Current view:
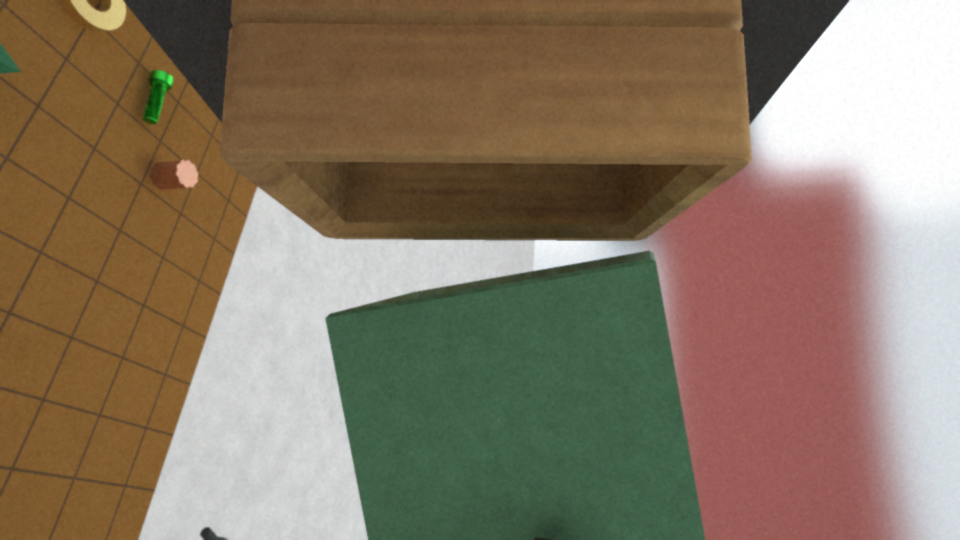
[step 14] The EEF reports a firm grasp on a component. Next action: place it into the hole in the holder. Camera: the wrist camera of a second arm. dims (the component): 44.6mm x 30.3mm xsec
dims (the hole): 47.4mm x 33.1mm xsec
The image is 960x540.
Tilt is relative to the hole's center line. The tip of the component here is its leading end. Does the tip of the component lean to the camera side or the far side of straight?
It leans to the camera side, by 10°.
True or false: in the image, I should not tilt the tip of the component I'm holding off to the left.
True
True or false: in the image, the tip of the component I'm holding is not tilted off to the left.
False
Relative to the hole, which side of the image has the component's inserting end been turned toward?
Left
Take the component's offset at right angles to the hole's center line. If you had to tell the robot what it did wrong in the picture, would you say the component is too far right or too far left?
I'd say it's too far right.
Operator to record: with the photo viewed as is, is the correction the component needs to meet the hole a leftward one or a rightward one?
Leftward
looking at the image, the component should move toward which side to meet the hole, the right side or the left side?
the left side
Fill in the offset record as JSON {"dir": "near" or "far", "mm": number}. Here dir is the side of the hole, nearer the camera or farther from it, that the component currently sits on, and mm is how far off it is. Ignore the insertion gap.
{"dir": "far", "mm": 9.1}
